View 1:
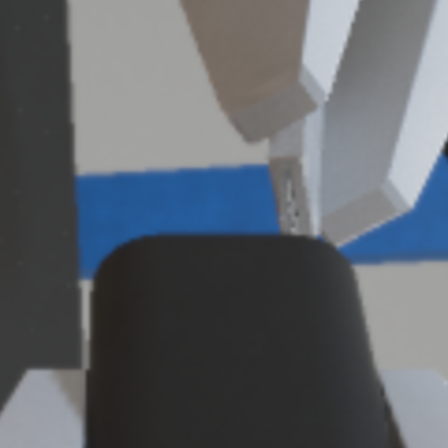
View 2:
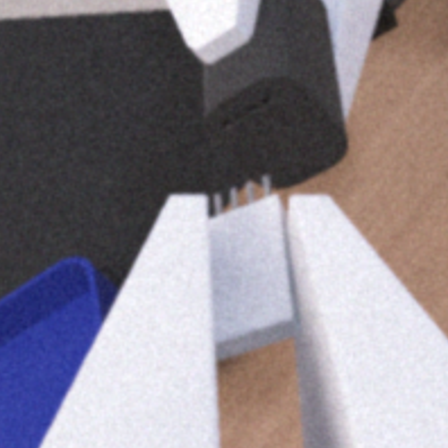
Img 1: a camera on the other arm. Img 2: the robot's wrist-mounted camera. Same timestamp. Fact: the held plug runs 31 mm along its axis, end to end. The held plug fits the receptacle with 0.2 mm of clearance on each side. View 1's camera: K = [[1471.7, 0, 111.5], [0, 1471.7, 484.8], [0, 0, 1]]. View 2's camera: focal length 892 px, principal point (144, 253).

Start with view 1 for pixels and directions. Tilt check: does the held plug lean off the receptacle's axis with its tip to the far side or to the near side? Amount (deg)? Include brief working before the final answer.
Tip at (290, 246)
20 mm back along its center line: (298, 129)
If it were straight, that would be at (274, 146)
The difference has a component of 13.3 px to the near side
At about 8.41 px/mm, that's 13.3 / 8.41 = 1.6 mm
Its rear end leans asin(1.6 / 20) = 5° that way, so its tip points to the far side
So: 5° to the far side
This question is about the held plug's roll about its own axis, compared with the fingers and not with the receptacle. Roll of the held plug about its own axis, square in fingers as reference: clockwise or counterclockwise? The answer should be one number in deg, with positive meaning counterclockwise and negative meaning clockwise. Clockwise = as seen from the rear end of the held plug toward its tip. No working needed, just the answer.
+25
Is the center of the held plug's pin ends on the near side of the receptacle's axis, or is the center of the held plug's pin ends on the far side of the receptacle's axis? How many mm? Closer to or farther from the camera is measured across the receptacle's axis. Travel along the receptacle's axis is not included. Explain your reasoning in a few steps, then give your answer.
View 1: tip at (290, 246), receptacle at (303, 332)
View 2: tip at (242, 187), receptacle at (246, 112)
Let g be the gap along the axis, d the offset away from view 1's camera, and s the offset to the right in view 1
s ≈ 0.0 mm
In view 1 it looks 8.4 mm out along the axis: 0.59 g - 0.81 d = 8.4
In view 2 it looks 10.8 mm out along the axis: 0.65 g + 0.27 d - 0.71 s = 10.8
Solving: g = 16.1 mm, d = 1.3 mm
So: 1.3 mm to the far side
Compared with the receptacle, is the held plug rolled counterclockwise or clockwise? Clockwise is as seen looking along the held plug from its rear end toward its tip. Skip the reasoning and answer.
Clockwise
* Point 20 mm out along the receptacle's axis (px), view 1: (285, 214)
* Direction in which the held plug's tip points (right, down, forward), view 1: [-0.12, 0.73, -0.67]
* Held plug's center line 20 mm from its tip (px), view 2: (249, 277)
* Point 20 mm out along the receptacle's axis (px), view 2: (251, 203)
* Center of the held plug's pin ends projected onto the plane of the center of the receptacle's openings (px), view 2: (239, 115)
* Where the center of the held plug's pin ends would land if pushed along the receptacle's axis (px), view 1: (305, 344)
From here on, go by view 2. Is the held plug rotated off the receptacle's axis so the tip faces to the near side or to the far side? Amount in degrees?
9° to the far side
